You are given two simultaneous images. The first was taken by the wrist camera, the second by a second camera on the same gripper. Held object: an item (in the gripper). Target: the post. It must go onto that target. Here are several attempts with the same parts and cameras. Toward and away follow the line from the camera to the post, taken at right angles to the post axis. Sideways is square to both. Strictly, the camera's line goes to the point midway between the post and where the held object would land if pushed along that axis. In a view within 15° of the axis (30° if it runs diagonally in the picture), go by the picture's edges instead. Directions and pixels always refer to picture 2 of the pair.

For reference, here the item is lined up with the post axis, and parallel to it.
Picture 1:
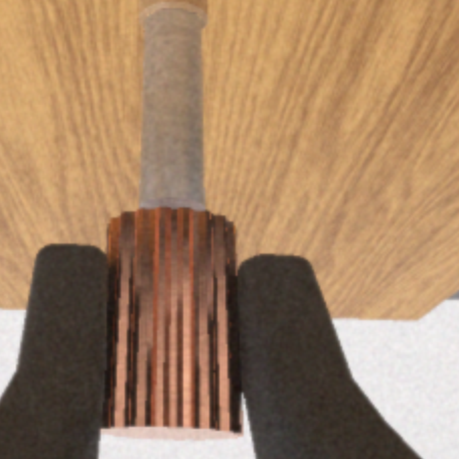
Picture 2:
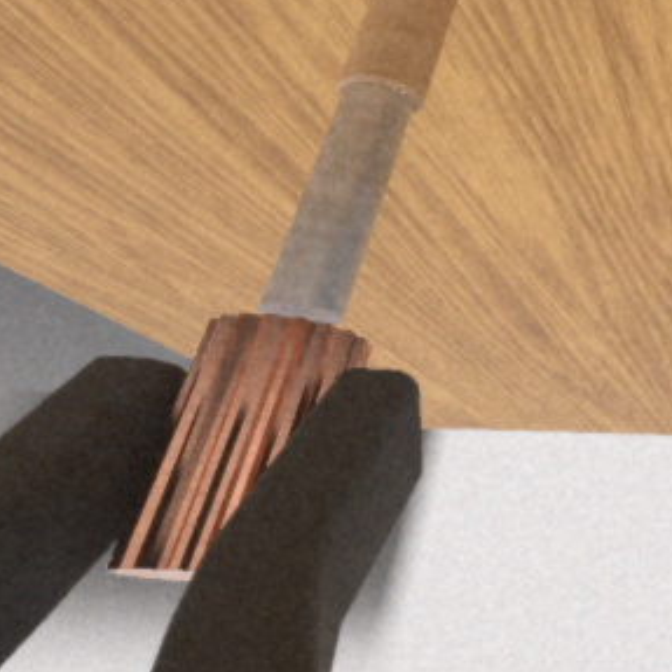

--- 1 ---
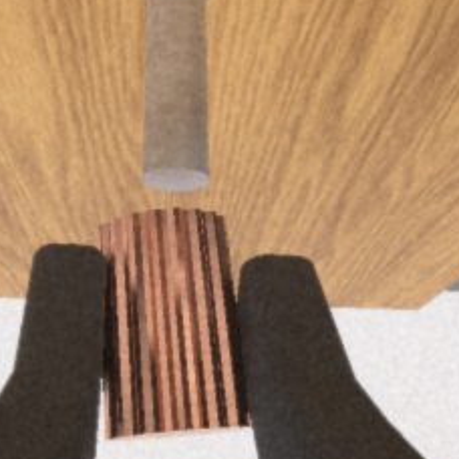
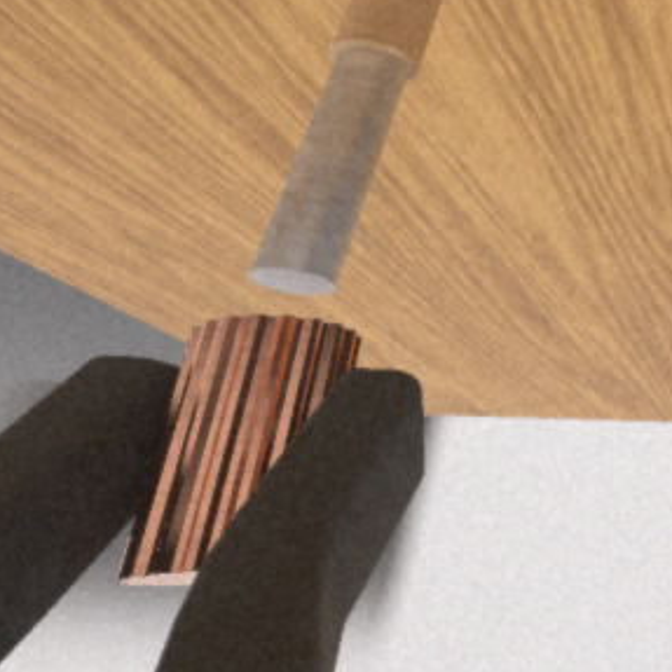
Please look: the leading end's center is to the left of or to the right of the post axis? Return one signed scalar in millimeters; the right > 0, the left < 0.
0.6
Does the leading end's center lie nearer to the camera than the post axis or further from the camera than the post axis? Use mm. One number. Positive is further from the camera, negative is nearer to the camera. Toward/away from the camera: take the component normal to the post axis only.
3.9
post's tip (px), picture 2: x=292, y=281

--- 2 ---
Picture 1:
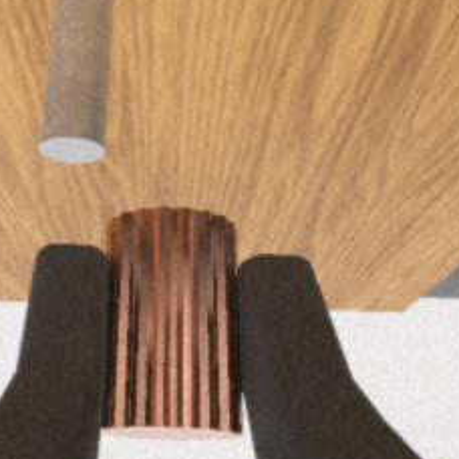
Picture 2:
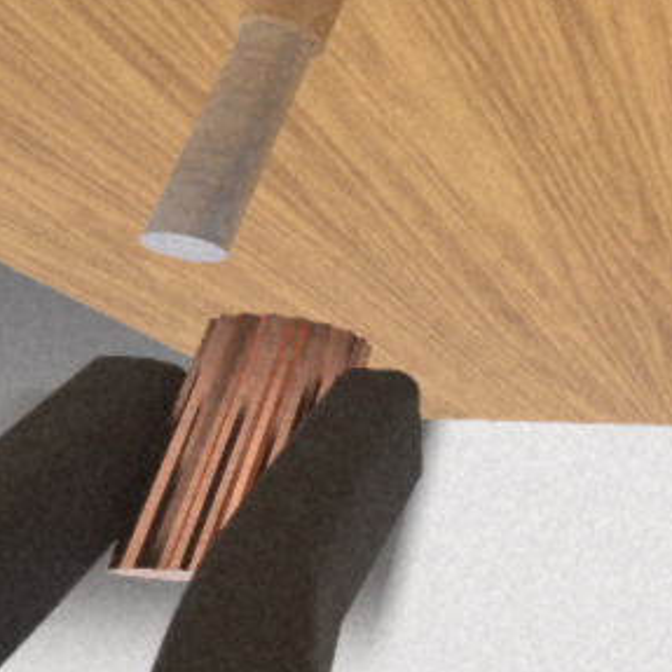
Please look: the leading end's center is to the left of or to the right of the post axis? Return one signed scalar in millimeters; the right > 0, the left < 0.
12.2
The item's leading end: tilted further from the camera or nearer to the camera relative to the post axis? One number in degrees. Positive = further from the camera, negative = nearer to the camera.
0
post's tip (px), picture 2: x=183, y=247

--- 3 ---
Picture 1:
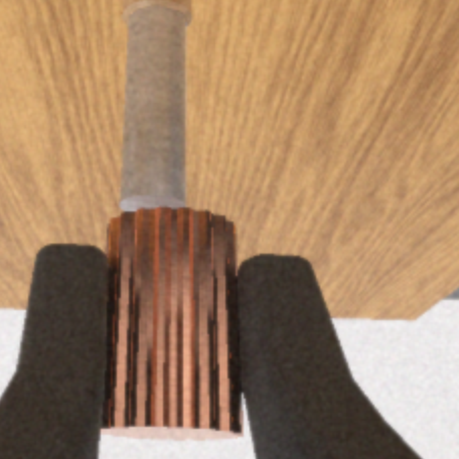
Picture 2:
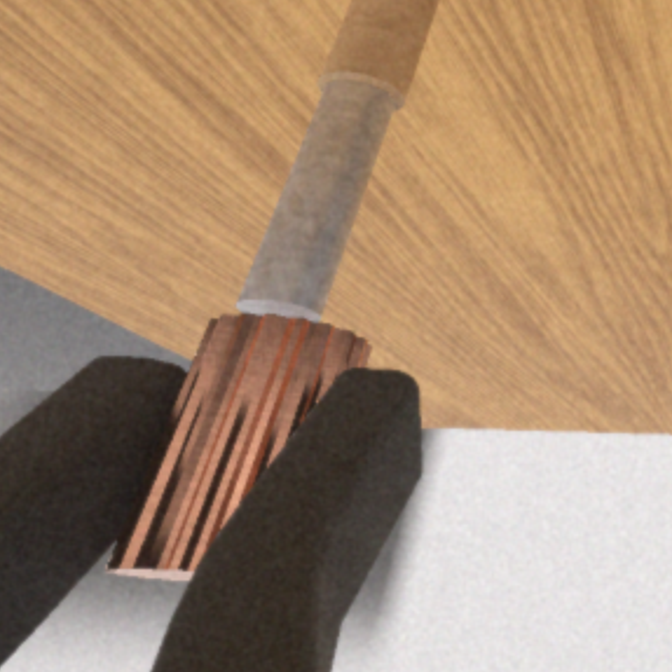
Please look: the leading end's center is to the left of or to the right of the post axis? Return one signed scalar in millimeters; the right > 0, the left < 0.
2.0
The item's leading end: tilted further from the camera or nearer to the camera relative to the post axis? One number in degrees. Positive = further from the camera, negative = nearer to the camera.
0
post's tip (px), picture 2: x=278, y=312
